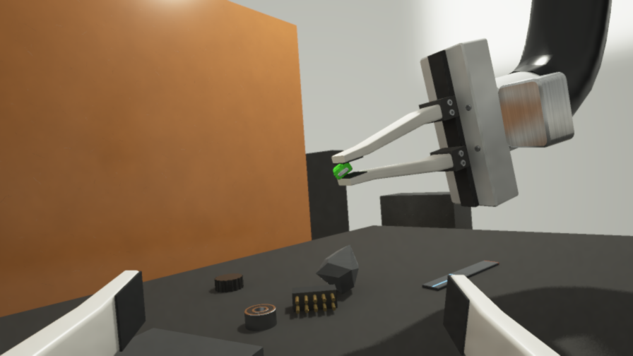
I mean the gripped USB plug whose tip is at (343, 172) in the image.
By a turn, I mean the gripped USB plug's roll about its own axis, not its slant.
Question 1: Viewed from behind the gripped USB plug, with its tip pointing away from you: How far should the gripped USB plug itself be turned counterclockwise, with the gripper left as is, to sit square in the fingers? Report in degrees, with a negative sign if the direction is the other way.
+23
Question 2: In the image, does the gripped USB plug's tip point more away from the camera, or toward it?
Toward
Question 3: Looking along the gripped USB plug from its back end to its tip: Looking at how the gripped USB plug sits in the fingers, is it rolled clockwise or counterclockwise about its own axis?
Clockwise
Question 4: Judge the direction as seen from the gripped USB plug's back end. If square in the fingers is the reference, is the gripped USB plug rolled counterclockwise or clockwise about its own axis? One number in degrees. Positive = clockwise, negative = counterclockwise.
+23
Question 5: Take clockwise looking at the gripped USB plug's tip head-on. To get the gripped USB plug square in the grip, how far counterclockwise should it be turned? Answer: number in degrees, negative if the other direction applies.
-23
